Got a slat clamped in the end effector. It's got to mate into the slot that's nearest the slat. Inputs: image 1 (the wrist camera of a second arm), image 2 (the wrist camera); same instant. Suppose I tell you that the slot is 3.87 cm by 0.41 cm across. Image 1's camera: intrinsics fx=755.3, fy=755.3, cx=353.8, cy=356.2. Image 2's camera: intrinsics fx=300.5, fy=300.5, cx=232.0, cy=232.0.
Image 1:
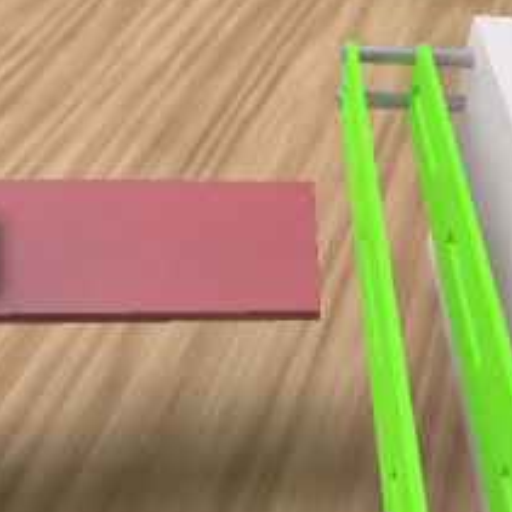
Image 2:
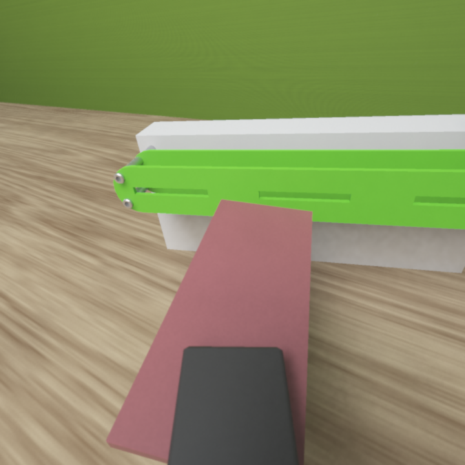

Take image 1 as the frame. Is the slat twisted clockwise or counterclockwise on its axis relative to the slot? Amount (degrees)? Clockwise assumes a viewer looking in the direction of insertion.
6 degrees clockwise

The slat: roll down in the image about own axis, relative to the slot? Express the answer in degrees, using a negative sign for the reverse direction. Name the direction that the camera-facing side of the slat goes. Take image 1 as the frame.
6

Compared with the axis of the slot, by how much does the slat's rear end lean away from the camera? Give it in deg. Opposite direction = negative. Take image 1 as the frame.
1

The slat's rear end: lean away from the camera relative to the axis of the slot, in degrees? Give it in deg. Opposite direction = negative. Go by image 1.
1

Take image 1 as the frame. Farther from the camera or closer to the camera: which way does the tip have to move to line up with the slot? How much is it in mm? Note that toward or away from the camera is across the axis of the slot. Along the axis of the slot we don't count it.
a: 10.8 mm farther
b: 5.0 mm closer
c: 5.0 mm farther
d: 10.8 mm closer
d
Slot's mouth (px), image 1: (370, 295)
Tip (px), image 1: (317, 246)
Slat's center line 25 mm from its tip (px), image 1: (202, 247)
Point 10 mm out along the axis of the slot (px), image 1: (323, 294)
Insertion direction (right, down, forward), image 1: [0.99, 0.00, 0.11]
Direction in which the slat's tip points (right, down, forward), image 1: [1.00, -0.02, 0.10]
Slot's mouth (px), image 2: (303, 196)
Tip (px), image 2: (265, 208)
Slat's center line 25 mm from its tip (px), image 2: (255, 246)
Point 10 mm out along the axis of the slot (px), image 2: (302, 208)
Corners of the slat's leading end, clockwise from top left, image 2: (221, 198), (312, 211), (311, 218), (221, 205)
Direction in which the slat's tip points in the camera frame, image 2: [0.22, -0.61, 0.76]
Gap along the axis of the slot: 10.7 mm
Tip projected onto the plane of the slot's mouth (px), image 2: (268, 195)
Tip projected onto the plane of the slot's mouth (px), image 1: (364, 247)
